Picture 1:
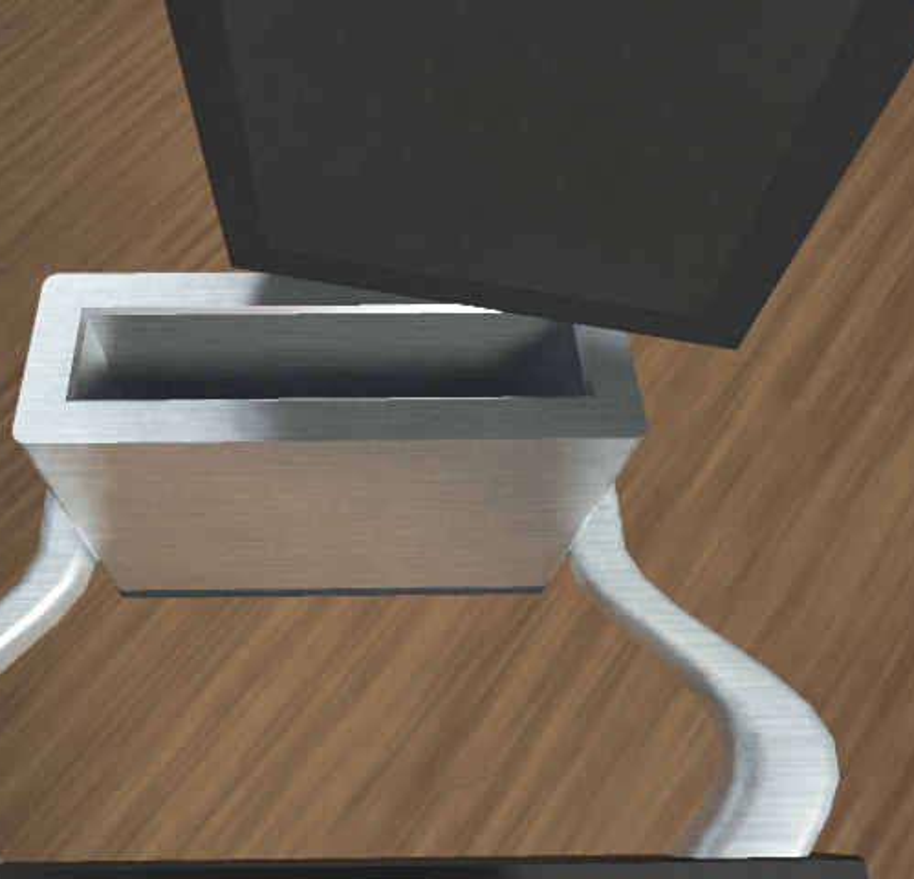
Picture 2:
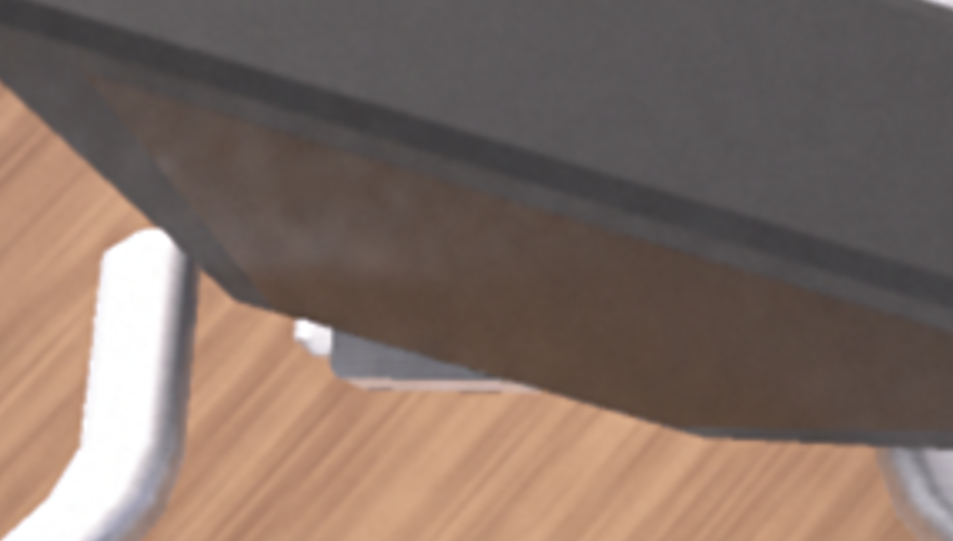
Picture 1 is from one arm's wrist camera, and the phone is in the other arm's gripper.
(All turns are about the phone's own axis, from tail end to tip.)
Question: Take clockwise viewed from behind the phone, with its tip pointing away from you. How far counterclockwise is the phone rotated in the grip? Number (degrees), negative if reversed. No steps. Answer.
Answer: -16
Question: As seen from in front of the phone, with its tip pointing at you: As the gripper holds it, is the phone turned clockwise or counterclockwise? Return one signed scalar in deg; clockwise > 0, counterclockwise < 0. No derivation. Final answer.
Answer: -16
